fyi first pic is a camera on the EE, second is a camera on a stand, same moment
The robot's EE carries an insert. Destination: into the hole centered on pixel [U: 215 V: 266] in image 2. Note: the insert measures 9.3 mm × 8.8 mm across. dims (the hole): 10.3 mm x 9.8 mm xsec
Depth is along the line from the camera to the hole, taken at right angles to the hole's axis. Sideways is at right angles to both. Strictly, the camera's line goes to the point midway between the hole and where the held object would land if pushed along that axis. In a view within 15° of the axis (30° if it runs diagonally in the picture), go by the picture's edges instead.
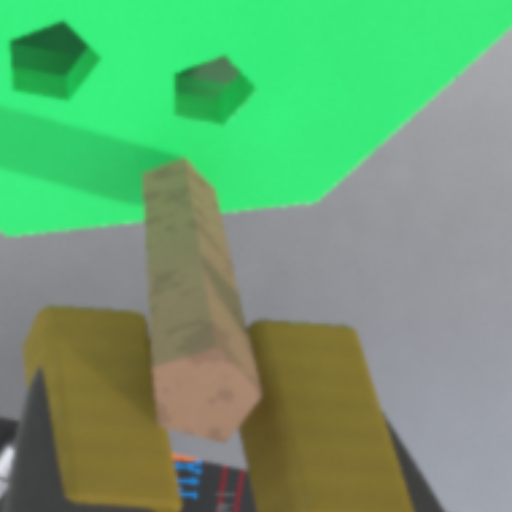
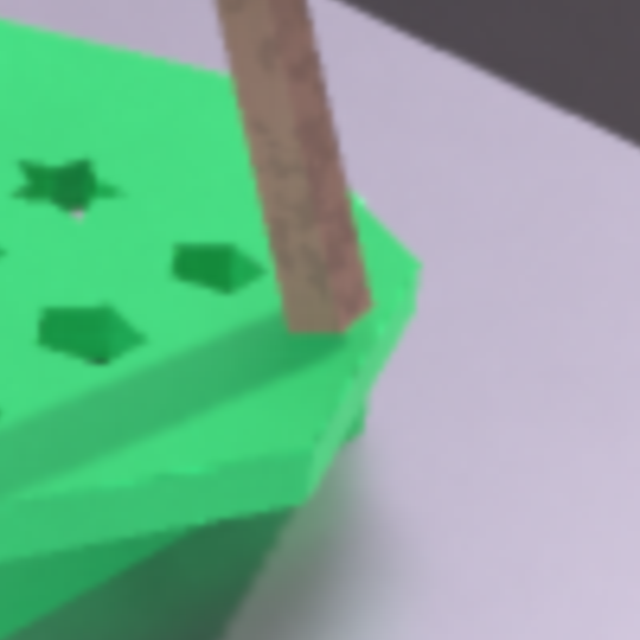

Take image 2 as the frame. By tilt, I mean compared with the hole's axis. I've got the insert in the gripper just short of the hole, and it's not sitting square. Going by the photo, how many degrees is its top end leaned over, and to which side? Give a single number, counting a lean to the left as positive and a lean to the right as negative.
17°
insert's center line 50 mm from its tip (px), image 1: [196, 354]

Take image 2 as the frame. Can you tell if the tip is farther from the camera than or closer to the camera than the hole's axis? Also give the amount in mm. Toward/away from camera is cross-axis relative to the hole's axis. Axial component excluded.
closer, 8.6 mm

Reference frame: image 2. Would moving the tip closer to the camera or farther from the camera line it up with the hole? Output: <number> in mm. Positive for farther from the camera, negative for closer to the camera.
8.6
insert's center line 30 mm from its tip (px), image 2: [270, 59]
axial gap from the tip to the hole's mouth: 1.4 mm
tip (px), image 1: [175, 191]
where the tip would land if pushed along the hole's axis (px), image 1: [174, 185]
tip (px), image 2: [326, 313]
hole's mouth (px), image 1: [210, 92]
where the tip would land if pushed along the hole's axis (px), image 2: [325, 324]
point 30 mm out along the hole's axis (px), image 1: [255, 233]

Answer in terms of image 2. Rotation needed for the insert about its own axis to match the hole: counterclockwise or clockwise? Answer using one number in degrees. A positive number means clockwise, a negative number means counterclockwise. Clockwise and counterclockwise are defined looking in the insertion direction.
3
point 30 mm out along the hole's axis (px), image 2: [245, 16]
